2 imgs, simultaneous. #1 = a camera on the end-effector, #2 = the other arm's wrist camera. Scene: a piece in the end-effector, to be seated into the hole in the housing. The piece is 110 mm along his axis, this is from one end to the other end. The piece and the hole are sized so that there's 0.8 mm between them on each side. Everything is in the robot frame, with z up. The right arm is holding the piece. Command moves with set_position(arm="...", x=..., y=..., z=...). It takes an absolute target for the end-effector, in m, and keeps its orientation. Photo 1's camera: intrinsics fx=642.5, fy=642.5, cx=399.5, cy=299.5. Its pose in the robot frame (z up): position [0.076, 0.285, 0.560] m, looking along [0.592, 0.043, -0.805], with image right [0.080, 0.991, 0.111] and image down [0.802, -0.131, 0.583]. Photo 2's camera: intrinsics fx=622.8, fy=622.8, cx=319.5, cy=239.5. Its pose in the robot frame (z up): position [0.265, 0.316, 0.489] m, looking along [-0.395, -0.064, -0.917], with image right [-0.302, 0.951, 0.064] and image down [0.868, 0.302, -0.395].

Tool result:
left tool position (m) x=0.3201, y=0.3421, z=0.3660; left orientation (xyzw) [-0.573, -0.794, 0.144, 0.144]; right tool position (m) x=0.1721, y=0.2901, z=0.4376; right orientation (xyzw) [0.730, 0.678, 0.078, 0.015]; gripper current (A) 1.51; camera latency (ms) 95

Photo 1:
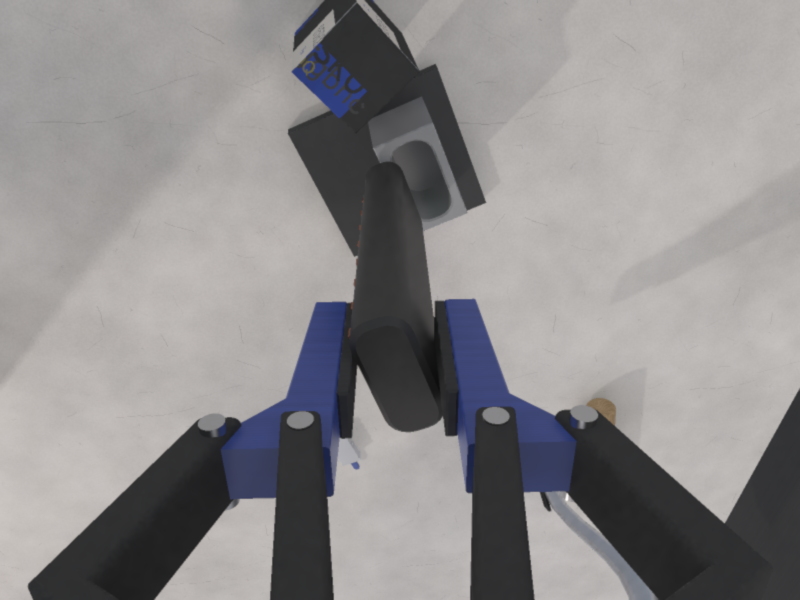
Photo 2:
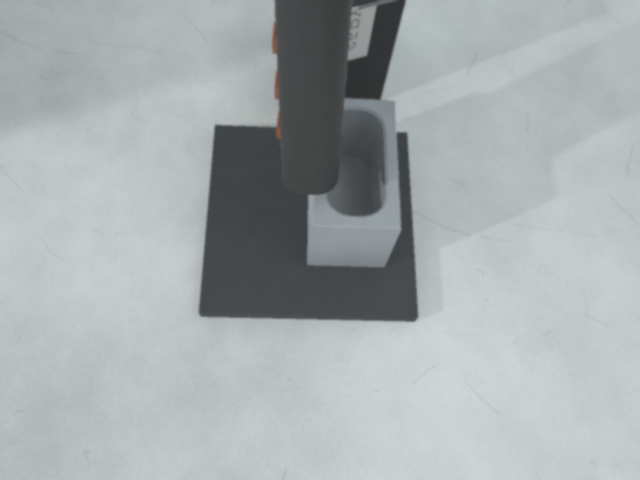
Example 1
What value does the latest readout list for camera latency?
95 ms
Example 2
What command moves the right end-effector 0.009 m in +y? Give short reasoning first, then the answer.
Now at x=0.1721, y=0.2901, z=0.4376
Move by x=0.0000, y=0.0090, z=0.0000
x: 0.1721 + 0.0000 = 0.1721
y: 0.2901 + 0.0090 = 0.2991
z: 0.4376 + 0.0000 = 0.4376
Answer: set_position(arm="right", x=0.1721, y=0.2991, z=0.4376)
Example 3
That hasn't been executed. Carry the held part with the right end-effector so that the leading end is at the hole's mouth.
set_position(arm="right", x=0.1683, y=0.3012, z=0.4332)
